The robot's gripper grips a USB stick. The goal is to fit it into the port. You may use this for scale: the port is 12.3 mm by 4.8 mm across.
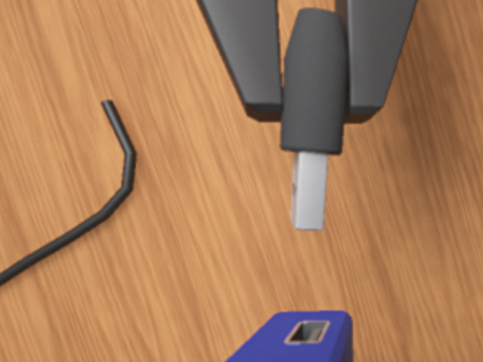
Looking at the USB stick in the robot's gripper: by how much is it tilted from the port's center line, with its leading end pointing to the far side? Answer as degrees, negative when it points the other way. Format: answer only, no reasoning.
7
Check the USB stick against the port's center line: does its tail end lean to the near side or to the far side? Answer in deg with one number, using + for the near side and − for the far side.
7
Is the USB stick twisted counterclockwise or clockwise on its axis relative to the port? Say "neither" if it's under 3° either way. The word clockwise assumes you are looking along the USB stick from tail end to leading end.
Counterclockwise
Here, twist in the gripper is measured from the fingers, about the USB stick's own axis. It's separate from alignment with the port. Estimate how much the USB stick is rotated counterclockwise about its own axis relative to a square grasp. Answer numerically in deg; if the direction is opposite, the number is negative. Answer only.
0
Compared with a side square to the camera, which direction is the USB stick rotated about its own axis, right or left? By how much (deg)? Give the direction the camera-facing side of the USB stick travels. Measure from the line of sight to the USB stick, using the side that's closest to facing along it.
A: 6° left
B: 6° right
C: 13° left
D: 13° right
B
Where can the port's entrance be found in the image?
[308, 331]
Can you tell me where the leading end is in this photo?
[305, 224]
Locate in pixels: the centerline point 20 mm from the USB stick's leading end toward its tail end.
[313, 103]
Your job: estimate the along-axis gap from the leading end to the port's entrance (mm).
18.3
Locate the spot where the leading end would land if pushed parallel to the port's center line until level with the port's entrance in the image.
[308, 331]
